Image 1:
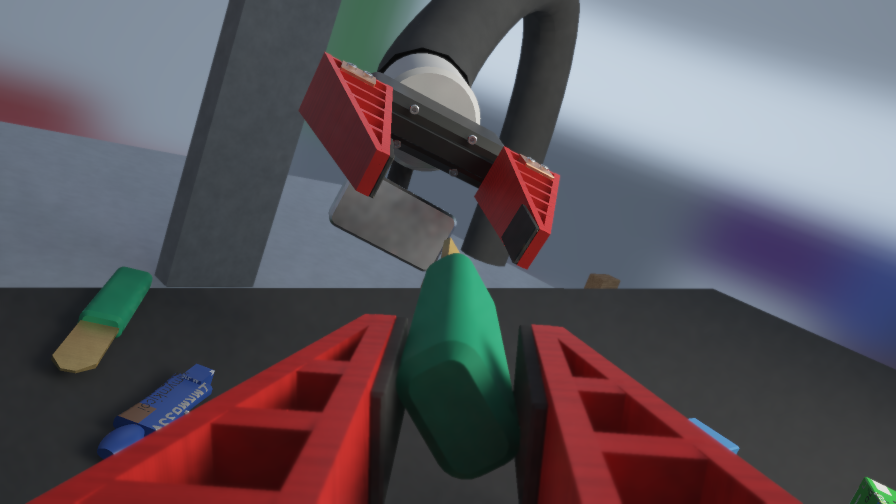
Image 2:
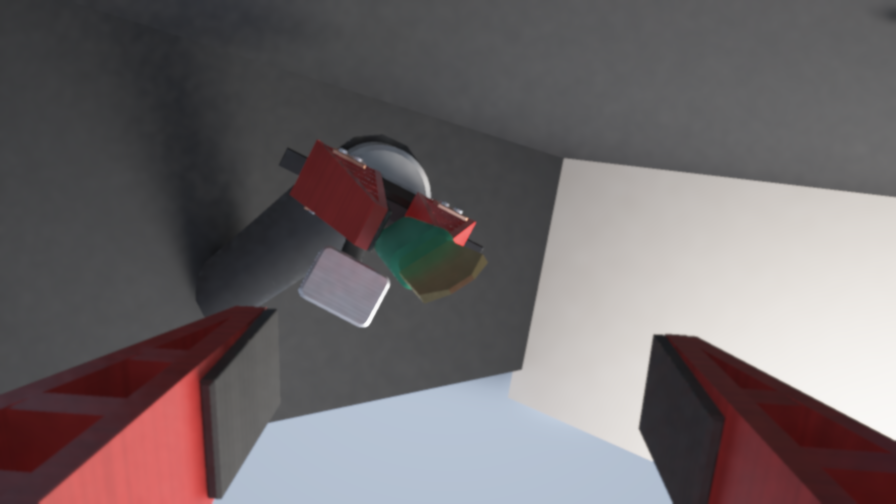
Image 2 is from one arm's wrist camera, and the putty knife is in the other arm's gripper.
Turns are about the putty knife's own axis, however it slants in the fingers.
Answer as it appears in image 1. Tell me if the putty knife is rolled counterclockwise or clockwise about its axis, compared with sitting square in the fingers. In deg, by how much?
Counterclockwise, 32°

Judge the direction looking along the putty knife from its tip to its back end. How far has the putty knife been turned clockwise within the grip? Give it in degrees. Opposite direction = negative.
32

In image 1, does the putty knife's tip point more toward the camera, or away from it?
Away

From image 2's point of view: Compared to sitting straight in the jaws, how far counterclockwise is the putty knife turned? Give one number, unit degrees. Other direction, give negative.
-32
